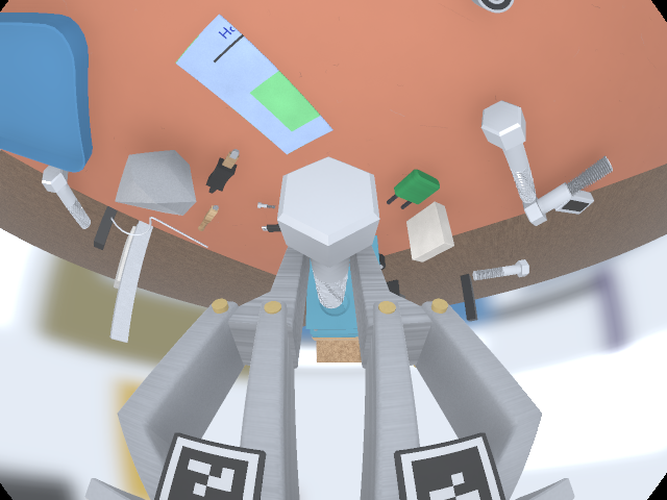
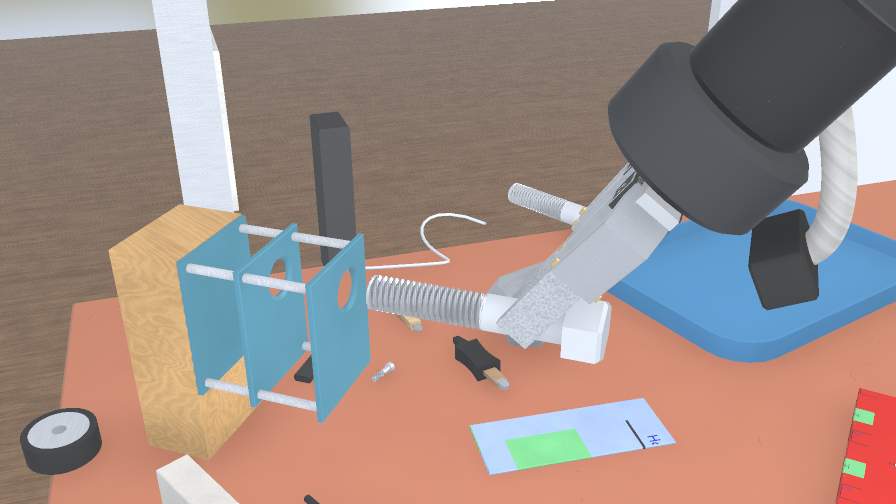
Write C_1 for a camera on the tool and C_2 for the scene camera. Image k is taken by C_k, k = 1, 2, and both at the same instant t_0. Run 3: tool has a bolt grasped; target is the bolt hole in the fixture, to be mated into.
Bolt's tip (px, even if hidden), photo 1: [331, 296]
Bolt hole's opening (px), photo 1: [334, 301]
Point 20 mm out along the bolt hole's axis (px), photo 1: [335, 294]
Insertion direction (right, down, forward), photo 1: [0.00, 0.43, 0.90]
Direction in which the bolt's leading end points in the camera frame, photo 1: [0.01, 0.44, 0.90]
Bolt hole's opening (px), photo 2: [348, 289]
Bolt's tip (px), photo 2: [372, 292]
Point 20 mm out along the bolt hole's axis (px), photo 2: [381, 295]
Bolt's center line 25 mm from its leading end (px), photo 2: [415, 299]
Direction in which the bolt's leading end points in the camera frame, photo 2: [-0.95, -0.15, 0.29]
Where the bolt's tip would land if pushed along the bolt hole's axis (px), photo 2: [350, 288]
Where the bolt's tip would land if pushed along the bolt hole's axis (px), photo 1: [331, 300]

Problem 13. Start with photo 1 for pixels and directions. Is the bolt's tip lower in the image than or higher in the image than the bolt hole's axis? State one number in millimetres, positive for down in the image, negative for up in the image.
-0.4

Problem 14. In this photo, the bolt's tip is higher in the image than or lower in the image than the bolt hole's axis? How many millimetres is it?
0.4 mm higher

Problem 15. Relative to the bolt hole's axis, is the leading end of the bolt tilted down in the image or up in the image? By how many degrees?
0.4° down
